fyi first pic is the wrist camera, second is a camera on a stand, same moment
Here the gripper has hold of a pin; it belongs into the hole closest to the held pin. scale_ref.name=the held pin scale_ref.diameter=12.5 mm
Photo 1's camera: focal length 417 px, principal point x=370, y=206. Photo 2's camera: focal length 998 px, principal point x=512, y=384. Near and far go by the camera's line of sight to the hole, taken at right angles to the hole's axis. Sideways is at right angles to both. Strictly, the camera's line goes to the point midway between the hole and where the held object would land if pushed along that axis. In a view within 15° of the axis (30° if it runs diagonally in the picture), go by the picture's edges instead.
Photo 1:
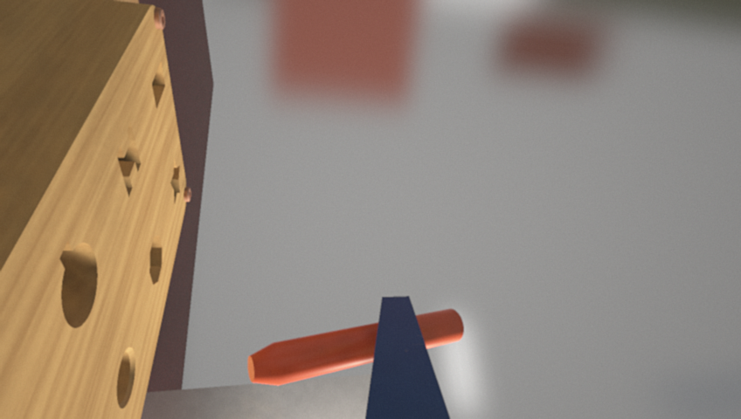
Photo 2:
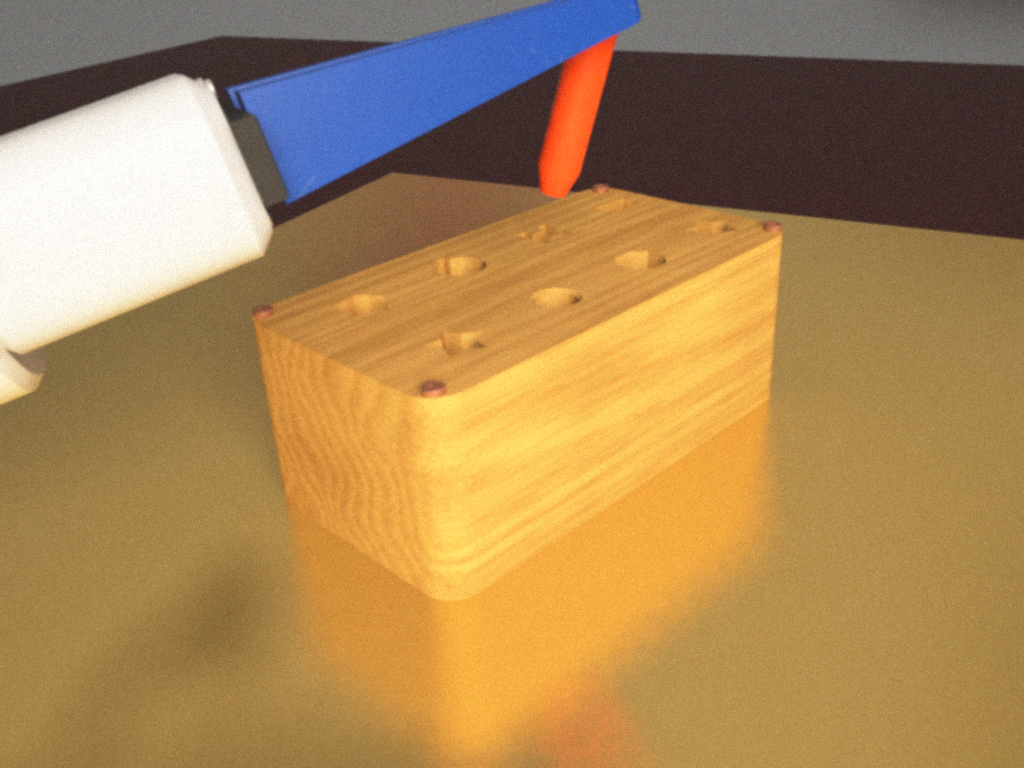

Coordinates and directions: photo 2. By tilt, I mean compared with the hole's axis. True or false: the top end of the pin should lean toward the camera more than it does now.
True

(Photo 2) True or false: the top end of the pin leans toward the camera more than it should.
False

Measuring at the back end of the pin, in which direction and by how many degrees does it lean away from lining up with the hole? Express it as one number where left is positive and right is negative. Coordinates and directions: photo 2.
-16°

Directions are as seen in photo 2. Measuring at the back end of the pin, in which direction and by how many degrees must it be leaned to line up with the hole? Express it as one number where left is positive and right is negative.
+16°

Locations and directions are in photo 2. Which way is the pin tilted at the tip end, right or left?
Left
